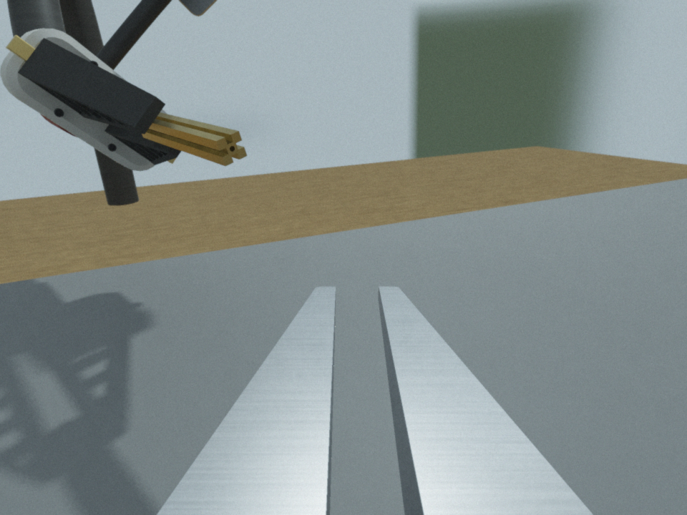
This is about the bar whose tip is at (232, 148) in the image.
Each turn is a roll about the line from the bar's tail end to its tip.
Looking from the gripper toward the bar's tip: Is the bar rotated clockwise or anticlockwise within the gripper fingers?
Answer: Anticlockwise
